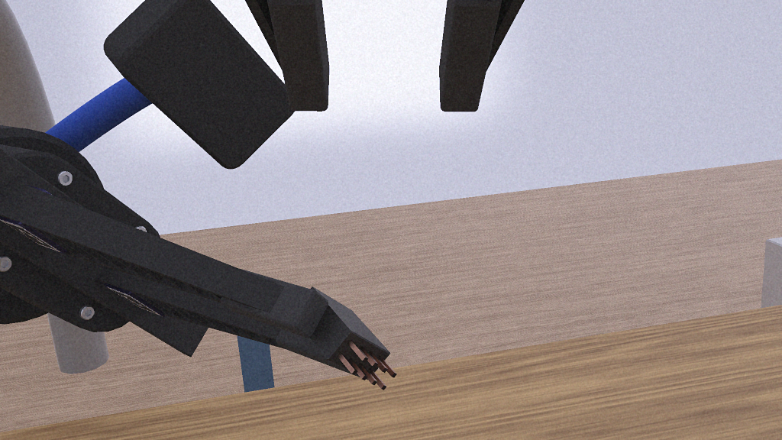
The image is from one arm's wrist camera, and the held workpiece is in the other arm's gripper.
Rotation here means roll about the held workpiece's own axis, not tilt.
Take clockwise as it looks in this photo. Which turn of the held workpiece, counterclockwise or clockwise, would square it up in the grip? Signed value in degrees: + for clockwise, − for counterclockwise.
7

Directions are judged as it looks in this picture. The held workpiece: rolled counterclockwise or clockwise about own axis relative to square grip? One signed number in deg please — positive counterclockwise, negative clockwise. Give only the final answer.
7
